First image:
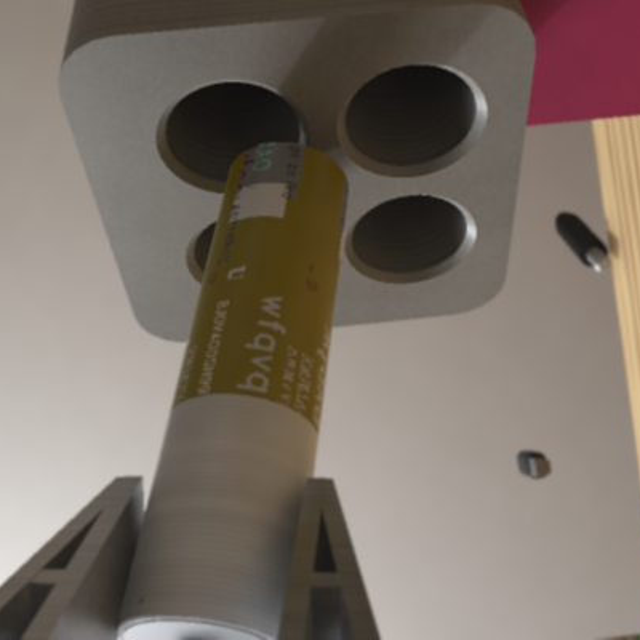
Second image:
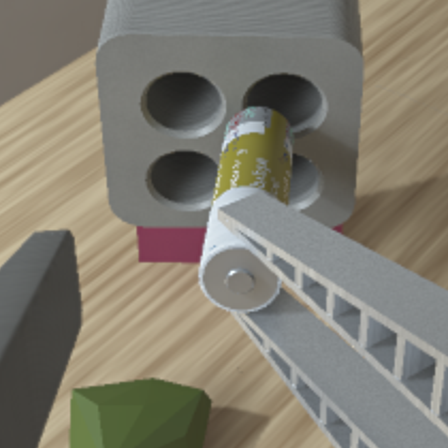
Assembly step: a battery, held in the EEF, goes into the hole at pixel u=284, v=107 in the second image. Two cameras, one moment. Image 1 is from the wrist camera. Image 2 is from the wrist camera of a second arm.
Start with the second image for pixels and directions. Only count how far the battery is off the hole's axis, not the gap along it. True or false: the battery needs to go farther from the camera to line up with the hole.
False
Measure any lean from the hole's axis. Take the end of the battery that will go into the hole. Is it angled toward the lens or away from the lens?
Away from the lens
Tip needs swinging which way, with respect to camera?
Toward the camera.
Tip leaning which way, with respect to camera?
Away from the camera.
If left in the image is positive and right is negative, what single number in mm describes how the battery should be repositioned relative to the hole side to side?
-6.5 mm
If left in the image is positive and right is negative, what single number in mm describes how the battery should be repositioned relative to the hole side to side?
-6.5 mm
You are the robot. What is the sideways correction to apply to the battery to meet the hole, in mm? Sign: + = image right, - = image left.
+6.5 mm
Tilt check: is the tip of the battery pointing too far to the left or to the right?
right
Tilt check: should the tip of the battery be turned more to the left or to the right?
left
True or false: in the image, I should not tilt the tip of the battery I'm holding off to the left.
False
